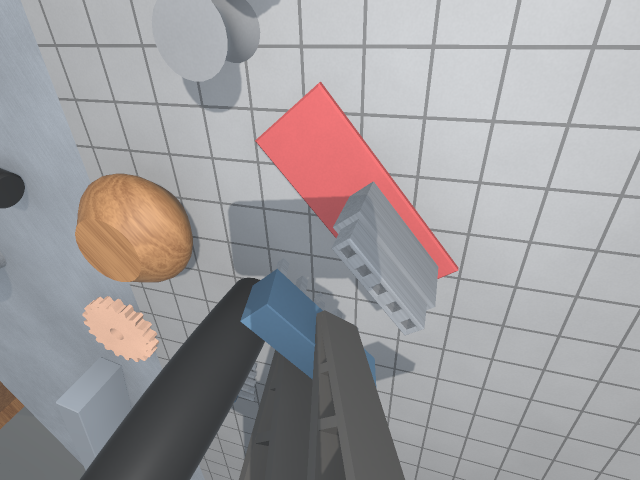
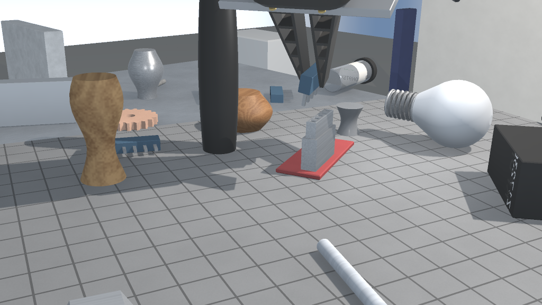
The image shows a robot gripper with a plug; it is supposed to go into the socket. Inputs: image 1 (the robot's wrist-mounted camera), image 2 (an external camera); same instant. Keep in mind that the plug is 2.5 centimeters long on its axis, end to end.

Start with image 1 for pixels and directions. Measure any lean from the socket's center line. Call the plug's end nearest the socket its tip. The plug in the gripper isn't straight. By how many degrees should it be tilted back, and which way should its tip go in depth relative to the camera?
4°, tip toward the camera

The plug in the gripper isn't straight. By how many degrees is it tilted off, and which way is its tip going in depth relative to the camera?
4°, tip away from the camera

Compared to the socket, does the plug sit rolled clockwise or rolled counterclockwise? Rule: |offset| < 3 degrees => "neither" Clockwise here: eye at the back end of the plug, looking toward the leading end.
neither
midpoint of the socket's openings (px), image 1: (378, 290)
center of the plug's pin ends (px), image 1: (320, 296)
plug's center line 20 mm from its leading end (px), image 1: (314, 347)
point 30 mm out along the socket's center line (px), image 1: (358, 366)
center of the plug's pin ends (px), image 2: (311, 98)
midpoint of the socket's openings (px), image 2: (320, 115)
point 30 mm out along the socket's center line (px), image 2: (322, 75)
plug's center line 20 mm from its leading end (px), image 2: (315, 73)
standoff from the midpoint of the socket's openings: 9 mm
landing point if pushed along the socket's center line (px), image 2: (310, 109)
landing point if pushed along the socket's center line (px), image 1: (328, 278)

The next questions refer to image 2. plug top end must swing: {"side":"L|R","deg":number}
{"side":"L","deg":7}

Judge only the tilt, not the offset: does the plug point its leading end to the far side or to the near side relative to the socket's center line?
far side
